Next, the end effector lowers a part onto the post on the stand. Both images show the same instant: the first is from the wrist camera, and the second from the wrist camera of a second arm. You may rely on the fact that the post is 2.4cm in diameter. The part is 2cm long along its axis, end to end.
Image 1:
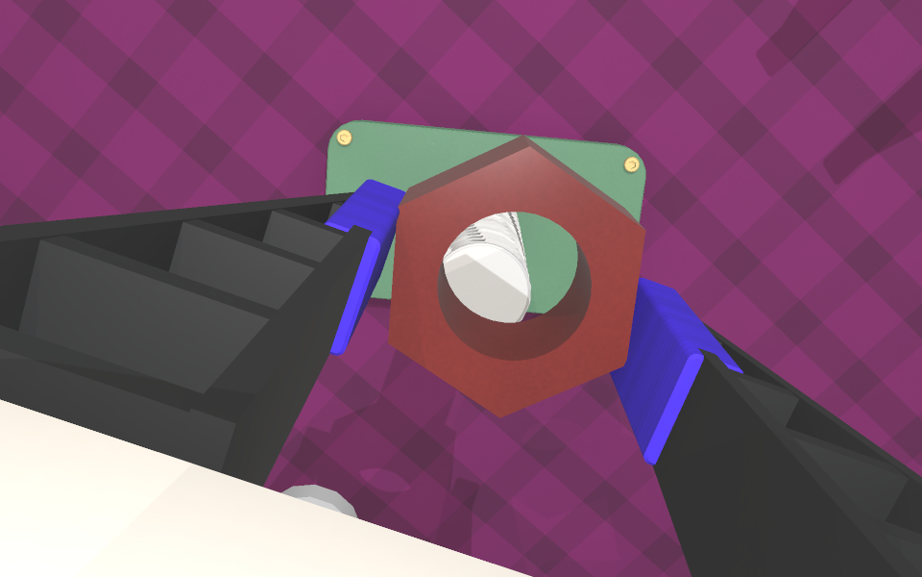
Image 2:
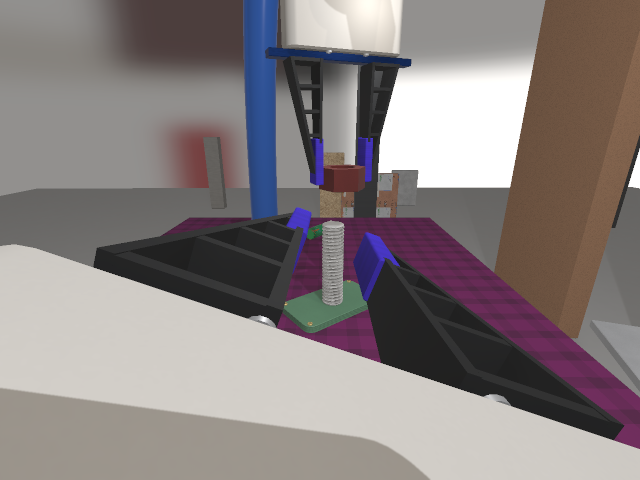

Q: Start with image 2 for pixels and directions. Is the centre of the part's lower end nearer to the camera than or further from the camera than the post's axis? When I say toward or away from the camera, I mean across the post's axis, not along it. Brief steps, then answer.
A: Image 2: leading end at [342, 188], post at [333, 224]
Image 1: leading end at [510, 258], post at [480, 292]
Let g be the gap along the axis, d the offset away from image 2's camera, and s the offset to the right in image 2
s ≈ 8.5 mm
In image 2 it looks 34.0 mm out along the axis: 0.96 g + 0.28 d = 34.0
In image 1 it looks 5.3 mm across the axis (right is positive): -0.7 d - 0.71 s = 5.3
Solving: g = 40.1 mm, d = -16.2 mm
Final answer: nearer

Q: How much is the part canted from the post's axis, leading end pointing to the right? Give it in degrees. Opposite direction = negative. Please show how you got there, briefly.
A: Leading end at [342, 188]
20 mm back along its center line: [342, 167]
If it were straight, that would be at [342, 167]
The difference has a component of 0.0 px to the right
At about 1.07 px/mm, that's 0.0 / 1.07 = 0.0 mm
Its rear end leans asin(0.0 / 20) = 0° that way
Final answer: 0

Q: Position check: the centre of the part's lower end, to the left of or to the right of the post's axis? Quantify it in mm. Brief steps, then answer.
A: Leading end at [342, 188], post at [333, 224]
Gap along the axis ≈ 40.1 mm
Pushed straight on, it lands at [341, 228]
Its miss has a component of 8.3 px to the right
Scale that way ≈ 0.98 px/mm
Offset = 8.3 / 0.98 = 8.5 mm
Final answer: 8.5 mm right
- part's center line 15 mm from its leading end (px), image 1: [513, 279]
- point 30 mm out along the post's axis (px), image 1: [480, 332]
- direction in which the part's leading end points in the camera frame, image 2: [0.01, 0.95, 0.32]
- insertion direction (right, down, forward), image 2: [0.01, 0.95, 0.32]
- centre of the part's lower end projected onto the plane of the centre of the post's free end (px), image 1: [505, 217]
